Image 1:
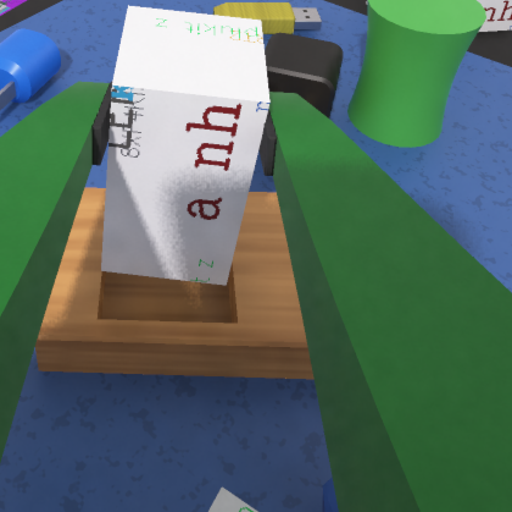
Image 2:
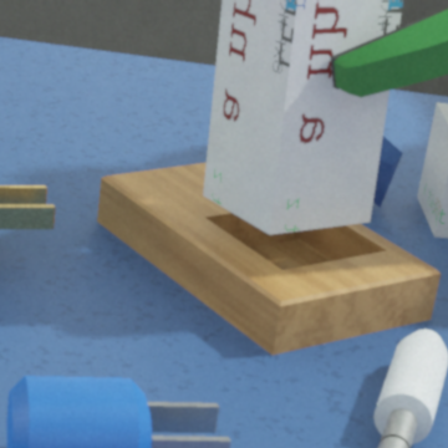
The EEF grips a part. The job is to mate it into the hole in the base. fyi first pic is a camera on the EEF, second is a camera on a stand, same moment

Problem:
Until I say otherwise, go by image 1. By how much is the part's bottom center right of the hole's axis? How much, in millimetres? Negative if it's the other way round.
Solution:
-0.5

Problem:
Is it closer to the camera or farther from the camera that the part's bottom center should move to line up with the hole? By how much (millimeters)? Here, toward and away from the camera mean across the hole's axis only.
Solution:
closer, 4.9 mm

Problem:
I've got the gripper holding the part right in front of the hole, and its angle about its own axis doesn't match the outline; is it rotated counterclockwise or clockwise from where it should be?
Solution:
It's rotated 3° clockwise from where it should be.

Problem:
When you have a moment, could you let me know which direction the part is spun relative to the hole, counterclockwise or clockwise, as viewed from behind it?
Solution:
Clockwise

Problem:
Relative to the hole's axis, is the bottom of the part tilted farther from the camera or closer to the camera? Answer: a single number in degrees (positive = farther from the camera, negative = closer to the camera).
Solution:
1

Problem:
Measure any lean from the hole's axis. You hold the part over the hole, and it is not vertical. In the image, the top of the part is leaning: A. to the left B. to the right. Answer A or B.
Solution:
B

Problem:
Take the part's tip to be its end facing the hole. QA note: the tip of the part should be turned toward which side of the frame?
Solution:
Right

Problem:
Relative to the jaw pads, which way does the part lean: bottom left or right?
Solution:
left
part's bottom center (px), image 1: [167, 229]
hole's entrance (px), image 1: [167, 264]
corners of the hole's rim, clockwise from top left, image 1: [107, 214], [228, 217], [238, 323], [97, 319]
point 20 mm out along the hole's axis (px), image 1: [169, 211]
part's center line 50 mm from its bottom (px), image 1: [189, 75]
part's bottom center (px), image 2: [285, 208]
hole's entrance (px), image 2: [294, 233]
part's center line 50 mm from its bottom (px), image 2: [309, 11]
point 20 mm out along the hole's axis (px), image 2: [306, 161]
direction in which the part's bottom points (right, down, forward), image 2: [-0.08, 0.91, 0.40]
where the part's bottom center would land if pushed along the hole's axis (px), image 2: [280, 236]
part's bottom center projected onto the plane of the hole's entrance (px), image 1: [166, 249]
